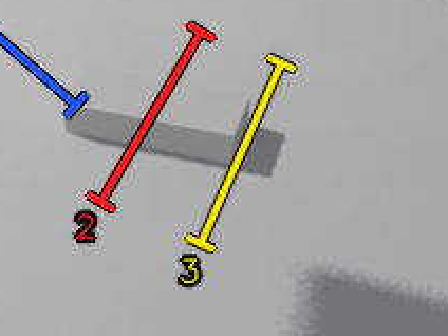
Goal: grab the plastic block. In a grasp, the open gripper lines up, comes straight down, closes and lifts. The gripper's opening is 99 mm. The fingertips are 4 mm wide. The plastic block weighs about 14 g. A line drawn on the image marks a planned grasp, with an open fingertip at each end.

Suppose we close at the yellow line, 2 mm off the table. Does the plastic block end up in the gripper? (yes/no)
no
